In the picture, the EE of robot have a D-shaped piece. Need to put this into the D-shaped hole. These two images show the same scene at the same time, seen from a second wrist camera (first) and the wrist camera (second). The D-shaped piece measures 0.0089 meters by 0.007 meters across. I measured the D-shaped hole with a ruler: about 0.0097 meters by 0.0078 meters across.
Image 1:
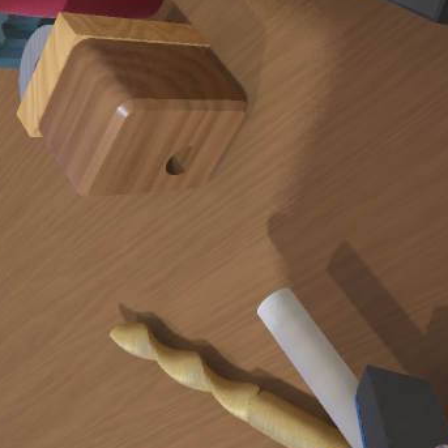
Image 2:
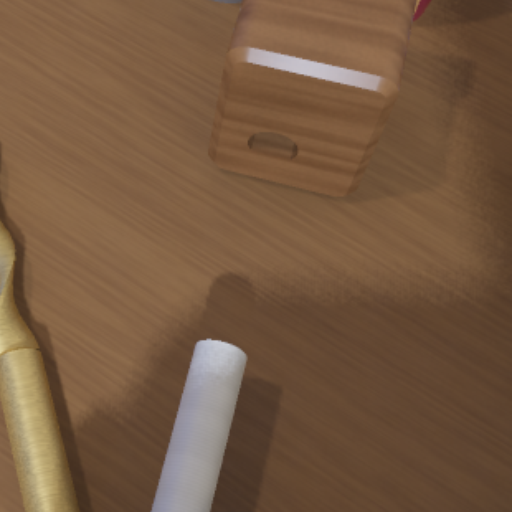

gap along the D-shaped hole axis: 45.6 mm
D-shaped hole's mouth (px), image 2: [272, 146]
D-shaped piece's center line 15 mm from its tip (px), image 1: [313, 356]
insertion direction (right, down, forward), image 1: [-0.54, -0.67, 0.51]
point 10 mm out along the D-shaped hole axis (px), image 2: [261, 189]

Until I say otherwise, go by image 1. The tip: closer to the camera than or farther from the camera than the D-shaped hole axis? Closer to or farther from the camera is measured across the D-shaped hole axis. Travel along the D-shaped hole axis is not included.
closer
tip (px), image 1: [274, 302]
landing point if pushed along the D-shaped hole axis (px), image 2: [275, 136]

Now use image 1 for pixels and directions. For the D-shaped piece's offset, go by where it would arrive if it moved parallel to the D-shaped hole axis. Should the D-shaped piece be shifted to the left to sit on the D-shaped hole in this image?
No

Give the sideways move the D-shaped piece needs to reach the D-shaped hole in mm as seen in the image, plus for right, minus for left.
+2.2 mm
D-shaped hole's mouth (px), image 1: [182, 160]

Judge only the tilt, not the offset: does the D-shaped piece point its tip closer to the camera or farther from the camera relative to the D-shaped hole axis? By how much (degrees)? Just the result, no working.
0°
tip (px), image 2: [221, 351]
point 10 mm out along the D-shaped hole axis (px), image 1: [203, 188]
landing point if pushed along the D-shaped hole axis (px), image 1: [171, 161]
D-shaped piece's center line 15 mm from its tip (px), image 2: [200, 433]
